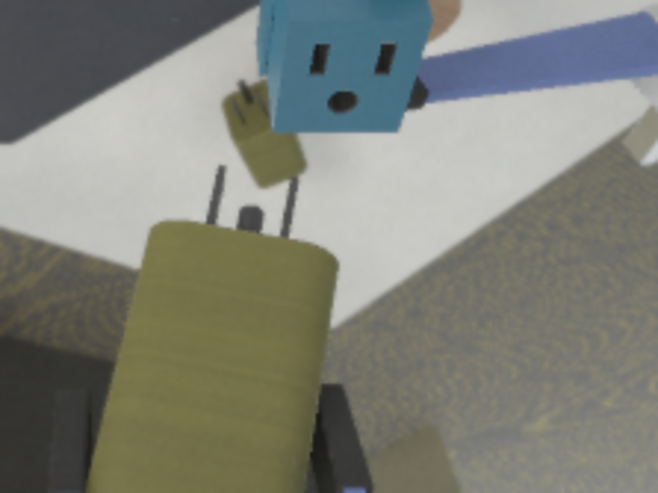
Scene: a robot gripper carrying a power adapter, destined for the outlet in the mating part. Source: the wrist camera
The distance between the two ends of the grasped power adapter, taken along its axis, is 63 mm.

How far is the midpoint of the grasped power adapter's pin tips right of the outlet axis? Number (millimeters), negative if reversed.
-19.7
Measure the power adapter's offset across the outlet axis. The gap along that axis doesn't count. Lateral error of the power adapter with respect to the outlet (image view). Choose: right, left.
Left
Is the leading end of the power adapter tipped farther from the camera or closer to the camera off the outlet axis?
closer
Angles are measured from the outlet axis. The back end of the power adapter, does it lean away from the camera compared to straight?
Yes
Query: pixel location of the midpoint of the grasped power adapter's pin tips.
(255, 193)
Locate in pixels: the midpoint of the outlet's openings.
(347, 80)
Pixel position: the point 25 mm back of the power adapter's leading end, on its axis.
(230, 318)
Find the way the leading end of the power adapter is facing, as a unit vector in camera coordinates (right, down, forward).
[0.22, -0.90, 0.37]
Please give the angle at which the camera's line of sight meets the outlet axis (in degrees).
43
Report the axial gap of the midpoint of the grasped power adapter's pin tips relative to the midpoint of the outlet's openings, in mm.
29.1
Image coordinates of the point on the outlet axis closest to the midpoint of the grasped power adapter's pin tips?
(367, 191)
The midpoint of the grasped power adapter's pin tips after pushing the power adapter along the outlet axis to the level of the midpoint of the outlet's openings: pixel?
(245, 83)
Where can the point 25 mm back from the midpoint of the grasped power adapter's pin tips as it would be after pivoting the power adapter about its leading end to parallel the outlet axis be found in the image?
(264, 308)
